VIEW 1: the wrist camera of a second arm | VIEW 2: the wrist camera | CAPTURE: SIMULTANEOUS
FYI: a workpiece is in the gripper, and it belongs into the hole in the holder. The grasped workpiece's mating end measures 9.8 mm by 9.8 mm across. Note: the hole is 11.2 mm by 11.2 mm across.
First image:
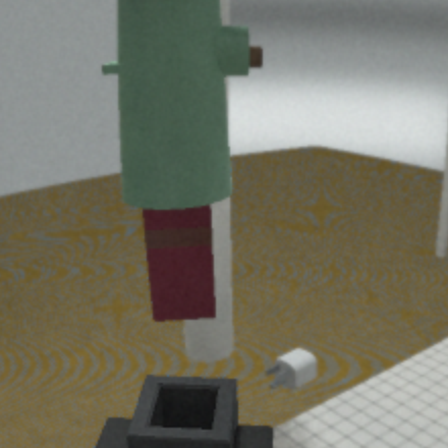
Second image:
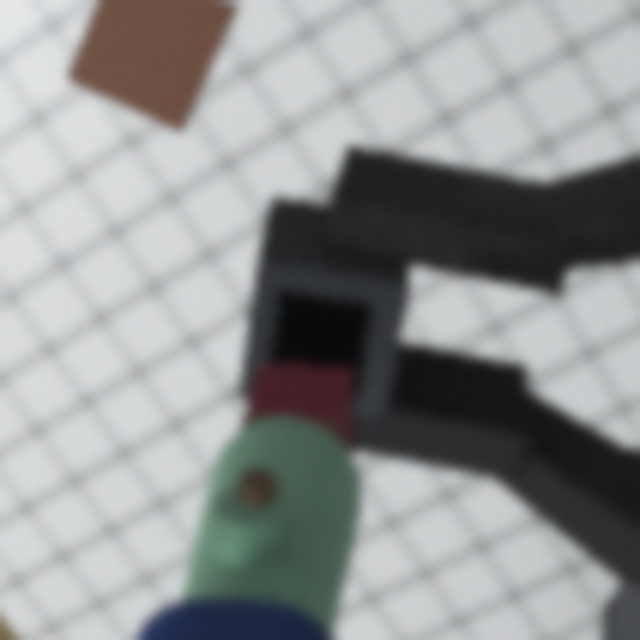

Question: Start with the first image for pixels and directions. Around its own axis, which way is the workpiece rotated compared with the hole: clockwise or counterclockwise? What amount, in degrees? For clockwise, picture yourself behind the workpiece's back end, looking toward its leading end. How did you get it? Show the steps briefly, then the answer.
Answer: Across its leading end, its midline runs from [156, 307] to [213, 304]
Matched to the hole, that would run from [157, 306] to [213, 306]
So it's rolled about 8° counterclockwise
So: 8 degrees counterclockwise
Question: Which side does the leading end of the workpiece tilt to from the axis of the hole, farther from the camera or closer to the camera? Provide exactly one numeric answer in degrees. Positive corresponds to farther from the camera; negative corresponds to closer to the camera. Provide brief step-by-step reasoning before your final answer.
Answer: If it were straight, the workpiece would be seen about 60° from end-on
It's seen about 63° from end-on
Its back end leans 63 - 60 = 3° farther from the camera, so its leading end points closer to the camera
So: -3
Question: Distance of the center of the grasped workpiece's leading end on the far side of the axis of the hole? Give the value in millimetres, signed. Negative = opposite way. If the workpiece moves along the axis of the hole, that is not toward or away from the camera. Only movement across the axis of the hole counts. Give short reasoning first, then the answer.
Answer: The first image: leading end at [185, 306], hole at [184, 405]
The second image: leading end at [306, 407], hole at [322, 343]
Let g be the gap along the axis, d the offset away from the first image's camera, and s the offset to the right in the first image
s ≈ 1.4 mm
In the first image it looks 16.0 mm out along the axis: 0.77 g + 0.64 d - 0.01 s = 16.0
In the second image it looks -0.9 mm across the axis (right is positive): -0.99 d - 0.14 s = -0.9
Solving: g = 20.2 mm, d = 0.7 mm
So: 0.7
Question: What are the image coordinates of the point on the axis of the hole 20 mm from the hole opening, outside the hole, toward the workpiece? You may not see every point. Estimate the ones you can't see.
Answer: [177, 310]
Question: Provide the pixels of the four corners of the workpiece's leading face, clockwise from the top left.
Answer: [158, 295], [212, 292], [214, 318], [155, 321]
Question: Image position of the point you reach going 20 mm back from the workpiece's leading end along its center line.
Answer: [176, 187]
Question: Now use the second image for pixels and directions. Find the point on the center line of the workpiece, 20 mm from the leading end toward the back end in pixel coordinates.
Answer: [284, 500]
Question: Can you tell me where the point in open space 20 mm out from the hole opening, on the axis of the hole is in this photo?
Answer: [313, 417]
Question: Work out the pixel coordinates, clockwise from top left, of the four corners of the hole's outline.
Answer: [281, 291], [377, 306], [362, 393], [268, 379]
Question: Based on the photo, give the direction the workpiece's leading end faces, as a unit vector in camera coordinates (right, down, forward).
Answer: [0.07, -0.48, 0.87]
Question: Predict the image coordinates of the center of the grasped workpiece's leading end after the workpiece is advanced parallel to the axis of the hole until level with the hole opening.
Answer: [315, 332]
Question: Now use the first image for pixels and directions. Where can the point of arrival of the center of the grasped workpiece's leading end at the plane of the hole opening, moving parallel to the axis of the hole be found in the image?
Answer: [191, 402]
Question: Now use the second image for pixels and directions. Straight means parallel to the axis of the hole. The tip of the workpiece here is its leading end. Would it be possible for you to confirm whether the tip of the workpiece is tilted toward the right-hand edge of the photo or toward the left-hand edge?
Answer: It is tilted toward the right-hand edge.
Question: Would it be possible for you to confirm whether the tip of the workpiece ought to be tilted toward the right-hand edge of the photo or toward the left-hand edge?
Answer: It ought to be tilted toward the left-hand edge.
